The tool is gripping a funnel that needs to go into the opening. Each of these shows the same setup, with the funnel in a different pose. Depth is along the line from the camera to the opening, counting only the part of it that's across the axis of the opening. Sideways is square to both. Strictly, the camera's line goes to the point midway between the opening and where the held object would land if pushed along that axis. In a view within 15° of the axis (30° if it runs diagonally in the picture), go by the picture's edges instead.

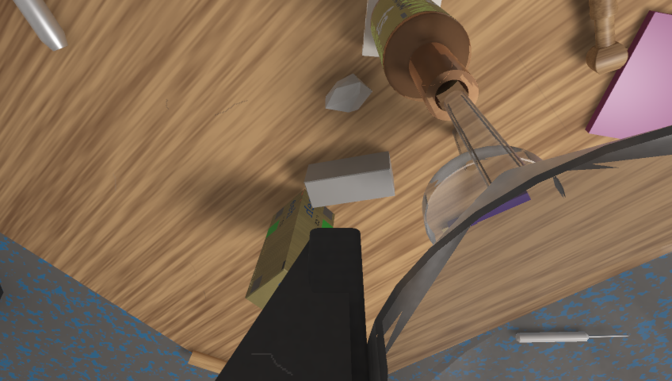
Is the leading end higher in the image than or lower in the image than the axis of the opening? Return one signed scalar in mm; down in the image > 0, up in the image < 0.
0
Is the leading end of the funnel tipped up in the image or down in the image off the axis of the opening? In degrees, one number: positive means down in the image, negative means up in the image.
0

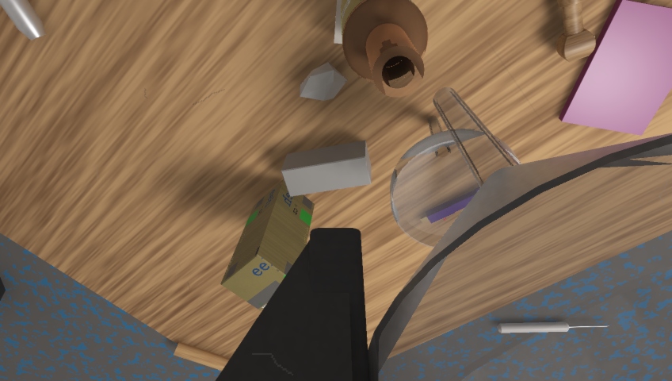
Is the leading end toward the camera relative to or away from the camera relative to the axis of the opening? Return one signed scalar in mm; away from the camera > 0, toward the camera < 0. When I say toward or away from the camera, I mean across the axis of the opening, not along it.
10
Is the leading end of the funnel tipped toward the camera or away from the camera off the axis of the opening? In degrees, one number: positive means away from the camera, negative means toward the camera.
-2

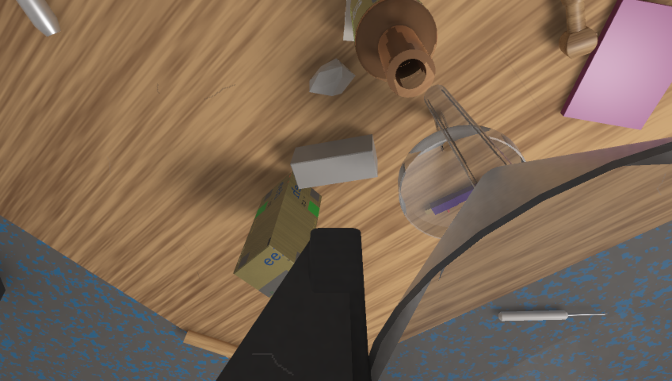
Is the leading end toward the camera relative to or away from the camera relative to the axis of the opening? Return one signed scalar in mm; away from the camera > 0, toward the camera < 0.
2
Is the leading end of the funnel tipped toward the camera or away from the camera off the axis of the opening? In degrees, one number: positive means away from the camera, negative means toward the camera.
-2

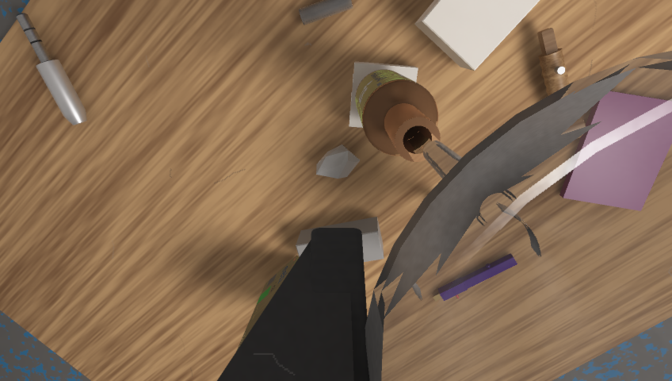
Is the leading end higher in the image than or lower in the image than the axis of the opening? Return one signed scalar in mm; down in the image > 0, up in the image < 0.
0
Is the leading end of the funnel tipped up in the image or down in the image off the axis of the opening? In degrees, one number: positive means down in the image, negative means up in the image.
0

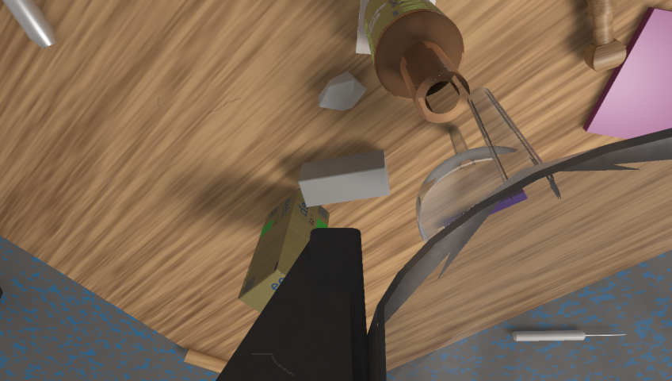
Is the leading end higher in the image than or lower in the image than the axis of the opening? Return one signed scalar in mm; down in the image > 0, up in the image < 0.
0
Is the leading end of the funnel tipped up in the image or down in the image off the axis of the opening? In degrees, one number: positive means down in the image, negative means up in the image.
0
